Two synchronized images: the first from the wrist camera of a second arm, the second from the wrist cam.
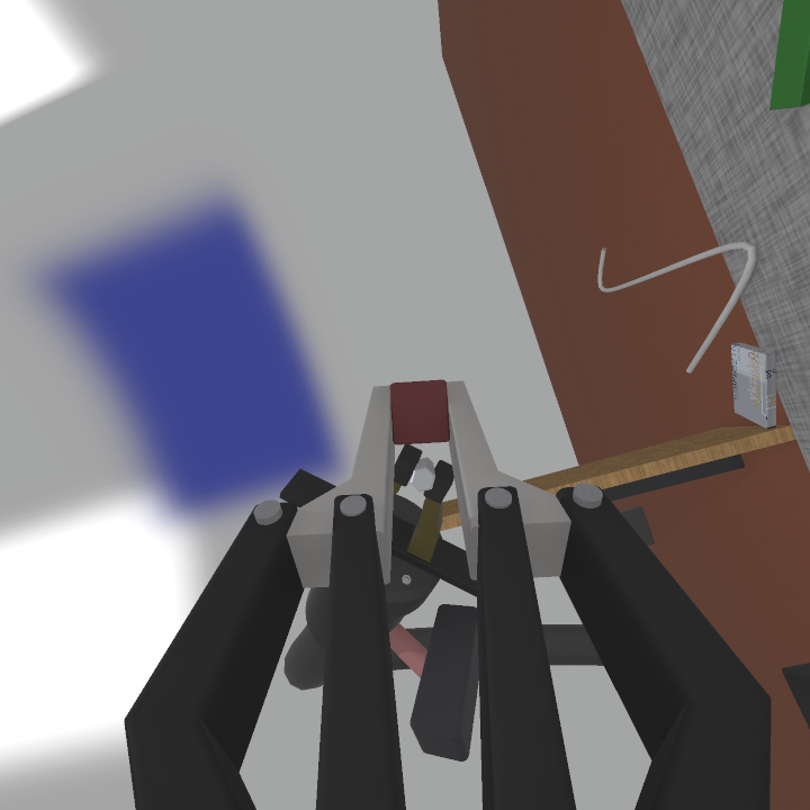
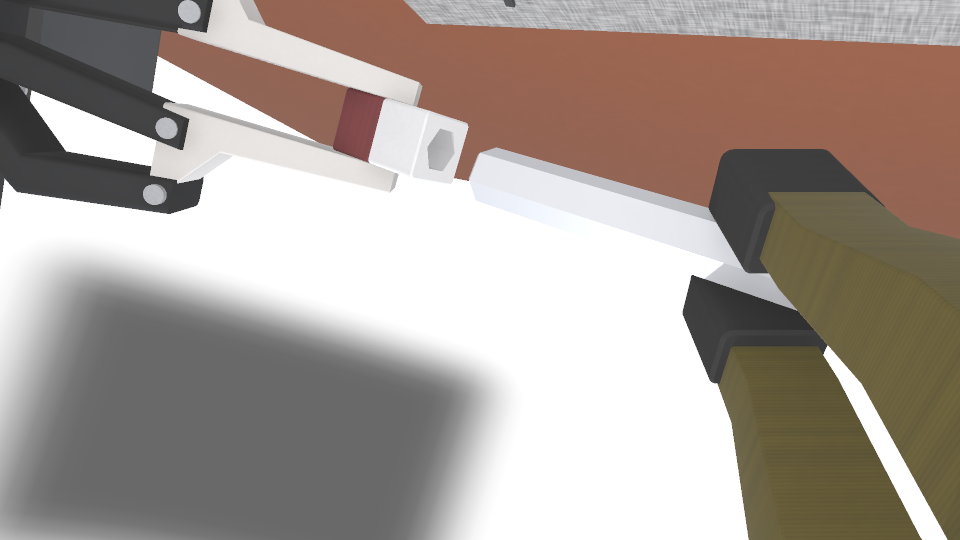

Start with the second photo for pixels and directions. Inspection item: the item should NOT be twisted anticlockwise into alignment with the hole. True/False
True
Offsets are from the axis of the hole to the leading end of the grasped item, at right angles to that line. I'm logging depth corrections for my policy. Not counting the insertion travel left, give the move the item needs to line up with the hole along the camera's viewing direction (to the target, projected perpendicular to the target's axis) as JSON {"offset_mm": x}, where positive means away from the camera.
{"offset_mm": 22.4}
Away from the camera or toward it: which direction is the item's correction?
Away from the camera.
